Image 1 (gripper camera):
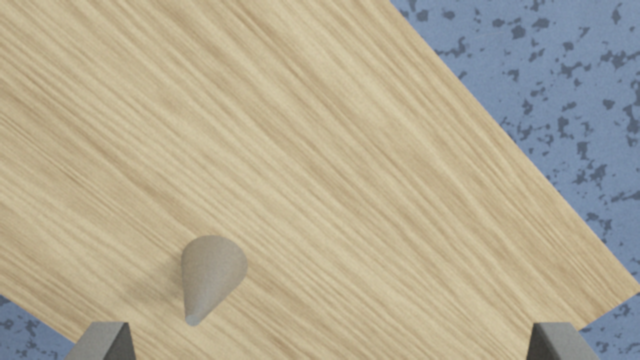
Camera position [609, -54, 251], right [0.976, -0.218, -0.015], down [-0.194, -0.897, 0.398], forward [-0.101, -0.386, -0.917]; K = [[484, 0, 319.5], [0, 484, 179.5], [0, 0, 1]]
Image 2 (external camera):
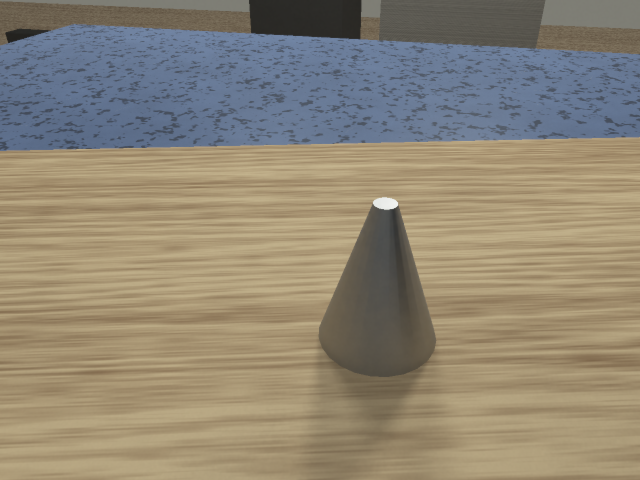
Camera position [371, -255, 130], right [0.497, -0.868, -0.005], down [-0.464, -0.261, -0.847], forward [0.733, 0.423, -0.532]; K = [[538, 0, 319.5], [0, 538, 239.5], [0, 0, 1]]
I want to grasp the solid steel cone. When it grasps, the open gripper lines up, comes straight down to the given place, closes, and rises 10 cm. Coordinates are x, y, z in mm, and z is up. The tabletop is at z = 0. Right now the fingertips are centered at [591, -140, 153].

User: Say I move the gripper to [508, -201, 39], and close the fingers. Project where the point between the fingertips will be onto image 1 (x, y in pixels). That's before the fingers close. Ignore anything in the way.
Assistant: [202, 304]

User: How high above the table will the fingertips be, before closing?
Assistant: 39 mm

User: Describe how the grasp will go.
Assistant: It's held firmly, and lifts cleanly.

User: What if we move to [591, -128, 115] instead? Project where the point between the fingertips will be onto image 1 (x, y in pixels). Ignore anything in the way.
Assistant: [321, 229]

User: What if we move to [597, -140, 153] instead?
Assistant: [352, 338]

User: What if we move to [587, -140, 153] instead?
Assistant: [314, 344]

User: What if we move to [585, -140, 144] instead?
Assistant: [307, 321]

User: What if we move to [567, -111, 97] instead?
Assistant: [245, 175]
